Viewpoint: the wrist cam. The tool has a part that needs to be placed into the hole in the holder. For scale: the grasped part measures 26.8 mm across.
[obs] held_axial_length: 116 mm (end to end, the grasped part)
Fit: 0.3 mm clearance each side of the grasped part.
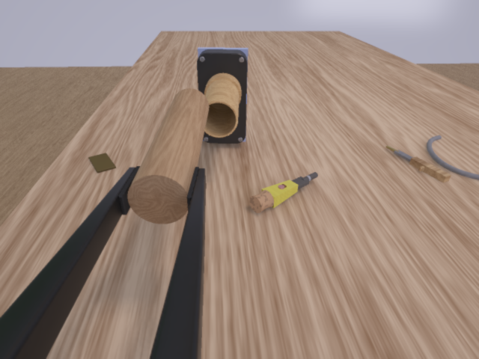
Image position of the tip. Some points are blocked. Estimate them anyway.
(190, 106)

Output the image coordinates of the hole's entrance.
(218, 119)

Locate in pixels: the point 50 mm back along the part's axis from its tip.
(181, 135)

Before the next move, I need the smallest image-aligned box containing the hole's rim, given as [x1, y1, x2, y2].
[200, 102, 235, 135]

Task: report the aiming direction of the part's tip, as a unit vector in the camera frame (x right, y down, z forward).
[-0.01, -0.55, 0.84]

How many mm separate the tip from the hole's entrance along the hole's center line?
5.6 mm

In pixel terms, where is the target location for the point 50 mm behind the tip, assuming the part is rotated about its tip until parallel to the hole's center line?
(179, 134)

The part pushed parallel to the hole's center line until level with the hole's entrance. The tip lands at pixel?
(191, 103)

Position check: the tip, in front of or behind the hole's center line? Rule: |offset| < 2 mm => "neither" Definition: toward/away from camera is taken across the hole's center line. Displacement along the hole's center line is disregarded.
In front

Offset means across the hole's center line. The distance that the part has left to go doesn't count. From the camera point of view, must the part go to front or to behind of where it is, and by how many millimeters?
To behind, 6.2 mm

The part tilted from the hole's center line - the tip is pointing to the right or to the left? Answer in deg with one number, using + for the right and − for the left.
-1
